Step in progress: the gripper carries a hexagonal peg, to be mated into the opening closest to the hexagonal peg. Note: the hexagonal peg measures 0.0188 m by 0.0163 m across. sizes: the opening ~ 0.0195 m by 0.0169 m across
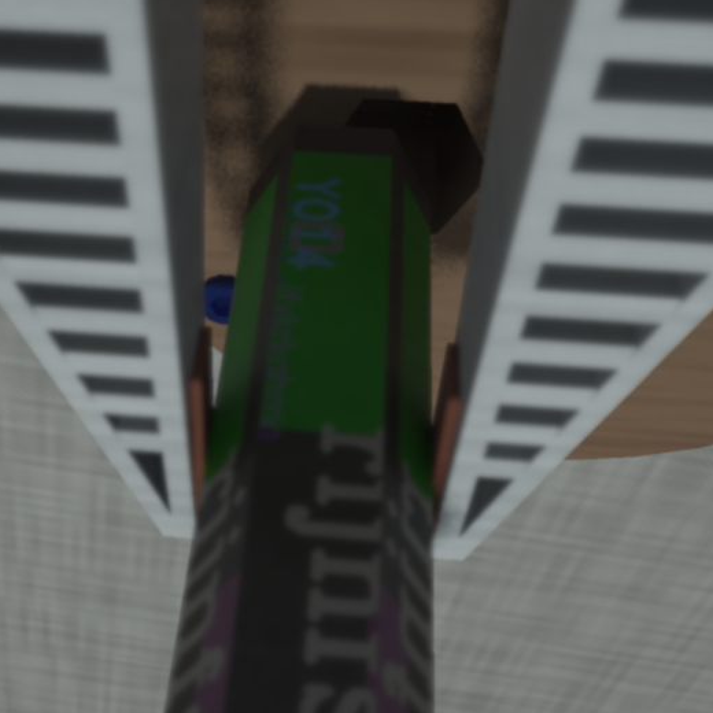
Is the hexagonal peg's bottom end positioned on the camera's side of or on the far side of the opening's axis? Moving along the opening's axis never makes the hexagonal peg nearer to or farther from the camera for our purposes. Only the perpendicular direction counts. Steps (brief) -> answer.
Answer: Tip at (339, 195), opening at (401, 169)
Gap along the axis ≈ 8.7 mm
Pushed straight in, it lands at (343, 148)
Its miss has a component of 20.4 px towards the camera
Scale that way ≈ 7.9 px/mm
Offset = 20.4 / 7.9 = 2.6 mm
Final answer: camera's side
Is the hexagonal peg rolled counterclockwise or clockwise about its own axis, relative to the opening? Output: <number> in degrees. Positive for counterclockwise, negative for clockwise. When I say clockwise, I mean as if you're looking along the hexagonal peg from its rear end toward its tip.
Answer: 0
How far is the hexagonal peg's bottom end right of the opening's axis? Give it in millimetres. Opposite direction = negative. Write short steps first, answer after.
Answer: Tip at (339, 195), opening at (401, 169)
Gap along the axis ≈ 8.7 mm
Pushed straight in, it lands at (343, 148)
Its miss has a component of 59.6 px left
Scale that way ≈ 9.16 px/mm
Offset = 59.6 / 9.16 = 6.5 mm
Final answer: -6.5
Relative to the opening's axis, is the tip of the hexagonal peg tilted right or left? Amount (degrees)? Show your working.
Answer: Tip at (339, 195)
50 mm back along its center line: (309, 585)
If it were straight, that would be at (309, 585)
The difference has a component of 0.0 px left
At about 13.12 px/mm, that's 0.0 / 13.12 = 0.0 mm
Its rear end leans asin(0.0 / 50) = 0° that way
Final answer: 0°
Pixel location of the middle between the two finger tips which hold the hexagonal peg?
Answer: (314, 519)
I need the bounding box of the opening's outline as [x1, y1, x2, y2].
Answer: [318, 98, 486, 234]
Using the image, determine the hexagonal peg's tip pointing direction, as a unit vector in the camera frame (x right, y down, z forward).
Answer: [0.10, -0.76, 0.64]
